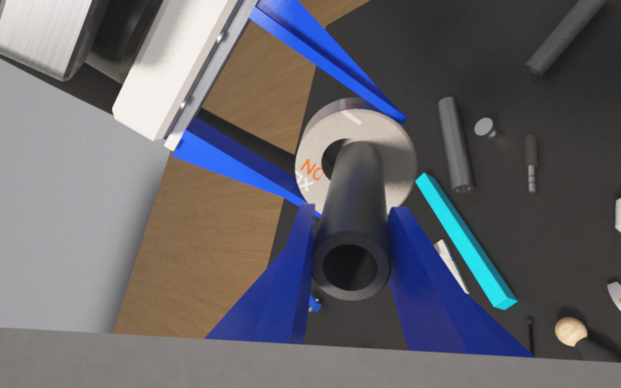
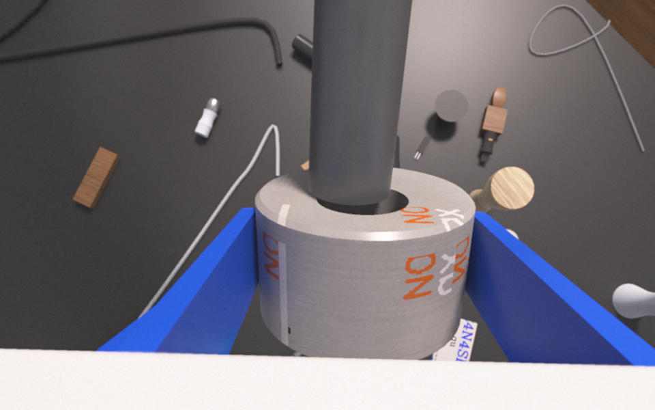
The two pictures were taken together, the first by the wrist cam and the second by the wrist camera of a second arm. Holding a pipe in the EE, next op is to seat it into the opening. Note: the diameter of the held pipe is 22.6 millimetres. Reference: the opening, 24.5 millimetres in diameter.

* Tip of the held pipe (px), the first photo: [359, 163]
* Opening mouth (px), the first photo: [346, 162]
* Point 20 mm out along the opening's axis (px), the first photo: [347, 176]
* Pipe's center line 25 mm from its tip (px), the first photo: [357, 181]
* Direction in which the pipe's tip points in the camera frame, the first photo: [0.14, -0.38, 0.92]
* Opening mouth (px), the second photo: [362, 198]
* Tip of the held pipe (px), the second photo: [348, 188]
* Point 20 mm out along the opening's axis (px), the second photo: [365, 122]
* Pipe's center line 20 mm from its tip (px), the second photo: [354, 116]
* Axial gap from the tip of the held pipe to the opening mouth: 1 mm
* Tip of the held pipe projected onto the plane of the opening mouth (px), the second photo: [348, 192]
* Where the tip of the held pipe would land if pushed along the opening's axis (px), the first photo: [359, 163]
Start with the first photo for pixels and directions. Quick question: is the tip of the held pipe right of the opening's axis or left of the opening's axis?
Right
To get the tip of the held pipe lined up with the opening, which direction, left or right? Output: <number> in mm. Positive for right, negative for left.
-6
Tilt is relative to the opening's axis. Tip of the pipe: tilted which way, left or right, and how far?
4.3° to the right
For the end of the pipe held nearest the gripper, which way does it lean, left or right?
left
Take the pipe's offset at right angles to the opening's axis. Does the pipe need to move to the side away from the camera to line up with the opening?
No
